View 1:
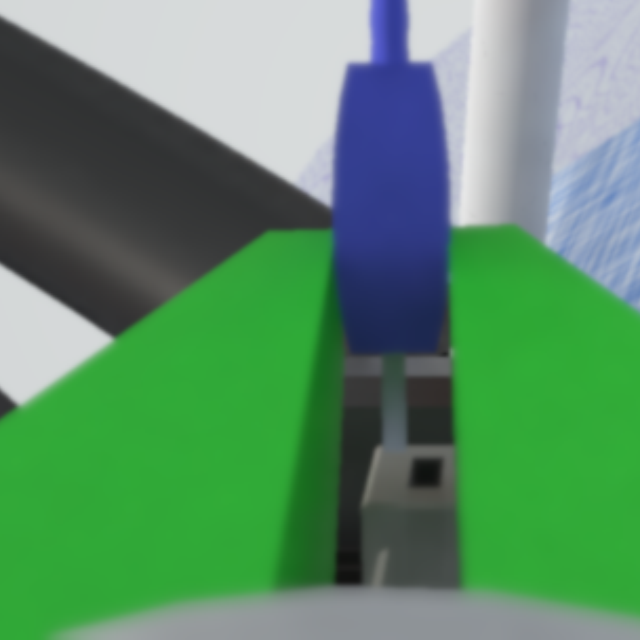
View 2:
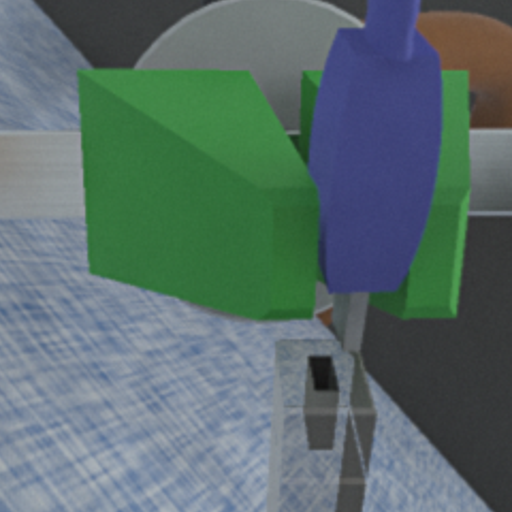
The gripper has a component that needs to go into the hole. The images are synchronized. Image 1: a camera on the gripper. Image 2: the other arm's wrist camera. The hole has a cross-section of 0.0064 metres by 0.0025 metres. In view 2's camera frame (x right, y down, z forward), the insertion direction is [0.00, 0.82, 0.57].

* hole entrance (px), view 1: (426, 472)
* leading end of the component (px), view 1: (394, 442)
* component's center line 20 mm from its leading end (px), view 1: (391, 182)
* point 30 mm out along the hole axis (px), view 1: (419, 91)
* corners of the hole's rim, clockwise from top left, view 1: (412, 457), (444, 457), (440, 487), (407, 487)
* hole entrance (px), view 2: (323, 372)
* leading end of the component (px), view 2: (345, 334)
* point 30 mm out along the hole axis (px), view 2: (354, 67)
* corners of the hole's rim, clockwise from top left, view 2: (307, 354), (331, 354), (340, 391), (314, 391)
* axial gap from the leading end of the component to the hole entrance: 3.2 mm
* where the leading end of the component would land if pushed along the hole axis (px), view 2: (342, 360)
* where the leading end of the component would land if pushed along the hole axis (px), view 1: (395, 482)

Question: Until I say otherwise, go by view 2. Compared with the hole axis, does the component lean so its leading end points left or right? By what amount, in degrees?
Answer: left, 1°

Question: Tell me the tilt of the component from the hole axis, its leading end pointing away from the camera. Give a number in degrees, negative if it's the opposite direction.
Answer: 5

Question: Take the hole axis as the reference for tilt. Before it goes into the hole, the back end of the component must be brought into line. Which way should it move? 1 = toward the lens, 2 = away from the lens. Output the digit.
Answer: 2

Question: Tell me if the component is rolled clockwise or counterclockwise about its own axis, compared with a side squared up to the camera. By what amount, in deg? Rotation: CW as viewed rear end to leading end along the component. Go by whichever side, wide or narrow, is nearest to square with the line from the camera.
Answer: counterclockwise, 17°

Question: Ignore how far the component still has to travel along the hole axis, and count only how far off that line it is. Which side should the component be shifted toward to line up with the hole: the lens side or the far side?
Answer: the lens side

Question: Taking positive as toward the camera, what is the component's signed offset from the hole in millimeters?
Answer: -2.6 mm

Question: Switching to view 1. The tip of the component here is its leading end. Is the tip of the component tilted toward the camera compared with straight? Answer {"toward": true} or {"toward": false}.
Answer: {"toward": true}
